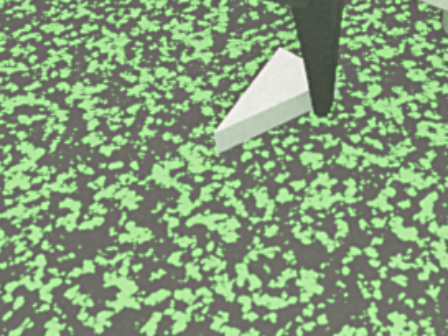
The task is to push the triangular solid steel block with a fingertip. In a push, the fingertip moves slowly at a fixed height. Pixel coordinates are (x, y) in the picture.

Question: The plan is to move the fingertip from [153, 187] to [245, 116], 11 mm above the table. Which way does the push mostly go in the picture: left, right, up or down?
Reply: right

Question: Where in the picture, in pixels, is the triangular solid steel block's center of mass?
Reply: [279, 94]

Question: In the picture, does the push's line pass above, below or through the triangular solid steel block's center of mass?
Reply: Through it

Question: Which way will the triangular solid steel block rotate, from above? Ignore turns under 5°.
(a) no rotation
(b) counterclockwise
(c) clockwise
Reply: a
